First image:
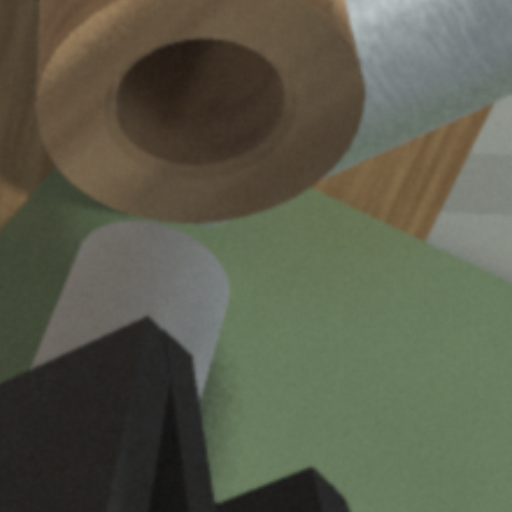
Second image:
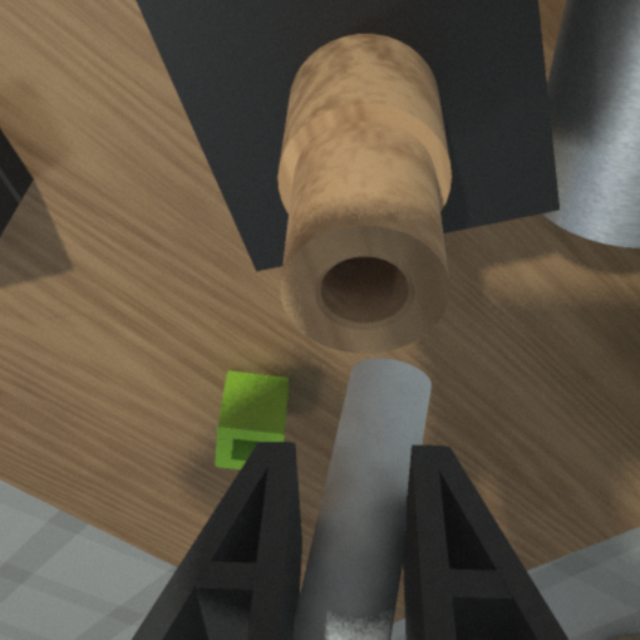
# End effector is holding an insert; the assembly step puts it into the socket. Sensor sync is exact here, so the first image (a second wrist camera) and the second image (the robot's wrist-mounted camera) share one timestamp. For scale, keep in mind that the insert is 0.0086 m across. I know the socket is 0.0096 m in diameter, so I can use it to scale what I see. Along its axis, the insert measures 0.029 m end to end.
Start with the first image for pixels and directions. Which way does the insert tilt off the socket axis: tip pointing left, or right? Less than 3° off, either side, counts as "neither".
right
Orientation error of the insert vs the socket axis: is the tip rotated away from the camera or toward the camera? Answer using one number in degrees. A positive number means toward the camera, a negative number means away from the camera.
-3
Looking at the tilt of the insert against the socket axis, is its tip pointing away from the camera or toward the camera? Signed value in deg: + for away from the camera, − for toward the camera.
3
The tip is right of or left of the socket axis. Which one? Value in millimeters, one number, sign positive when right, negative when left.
-3.3
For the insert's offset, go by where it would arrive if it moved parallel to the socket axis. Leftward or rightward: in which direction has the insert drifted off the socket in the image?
Leftward
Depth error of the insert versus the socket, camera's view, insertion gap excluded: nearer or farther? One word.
farther
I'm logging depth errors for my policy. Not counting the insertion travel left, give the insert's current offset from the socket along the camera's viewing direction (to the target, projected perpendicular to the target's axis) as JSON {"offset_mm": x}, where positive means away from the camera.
{"offset_mm": 5.2}
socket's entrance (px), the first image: (200, 111)
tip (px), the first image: (152, 277)
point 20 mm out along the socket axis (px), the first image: (230, 412)
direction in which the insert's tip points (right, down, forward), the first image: [0.28, -0.60, 0.75]
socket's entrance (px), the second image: (364, 294)
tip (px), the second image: (390, 379)
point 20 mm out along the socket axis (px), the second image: (365, 443)
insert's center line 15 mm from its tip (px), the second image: (364, 516)
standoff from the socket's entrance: 7.4 mm
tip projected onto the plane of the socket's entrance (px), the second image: (388, 331)
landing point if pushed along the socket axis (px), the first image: (147, 180)
